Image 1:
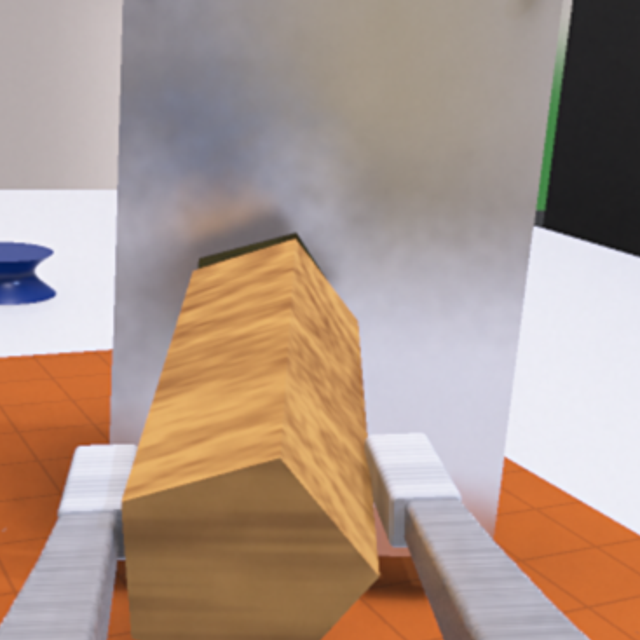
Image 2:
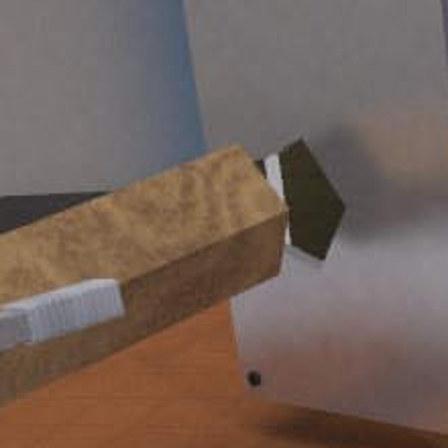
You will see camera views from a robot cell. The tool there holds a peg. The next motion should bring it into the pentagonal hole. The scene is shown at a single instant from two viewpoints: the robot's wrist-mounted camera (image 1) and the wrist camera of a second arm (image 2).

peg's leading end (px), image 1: (267,320)
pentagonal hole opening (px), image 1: (264,310)
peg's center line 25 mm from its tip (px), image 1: (260,380)
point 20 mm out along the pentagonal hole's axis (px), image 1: (272,338)
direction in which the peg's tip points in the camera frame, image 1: [0.06, -0.39, 0.92]
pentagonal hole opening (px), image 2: (295,204)
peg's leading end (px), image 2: (246,210)
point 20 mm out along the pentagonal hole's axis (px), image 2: (230,223)
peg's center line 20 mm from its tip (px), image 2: (173,241)
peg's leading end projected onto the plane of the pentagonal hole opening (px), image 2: (293,197)
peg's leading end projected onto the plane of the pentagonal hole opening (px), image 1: (262,301)
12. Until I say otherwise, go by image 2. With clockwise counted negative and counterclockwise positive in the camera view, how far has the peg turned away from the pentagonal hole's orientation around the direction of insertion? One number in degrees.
+5°
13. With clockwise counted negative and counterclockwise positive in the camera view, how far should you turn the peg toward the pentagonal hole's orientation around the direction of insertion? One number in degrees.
-5°
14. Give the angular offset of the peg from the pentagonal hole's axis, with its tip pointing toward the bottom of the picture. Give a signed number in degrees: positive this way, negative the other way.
-6
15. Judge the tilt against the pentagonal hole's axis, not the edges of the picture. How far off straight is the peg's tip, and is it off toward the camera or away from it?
7°, toward the camera
